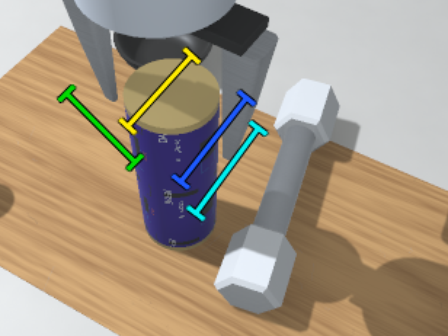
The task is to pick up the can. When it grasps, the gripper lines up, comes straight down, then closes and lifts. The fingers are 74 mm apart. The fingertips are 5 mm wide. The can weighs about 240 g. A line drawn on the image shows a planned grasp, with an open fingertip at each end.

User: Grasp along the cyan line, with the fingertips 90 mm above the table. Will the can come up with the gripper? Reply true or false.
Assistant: false
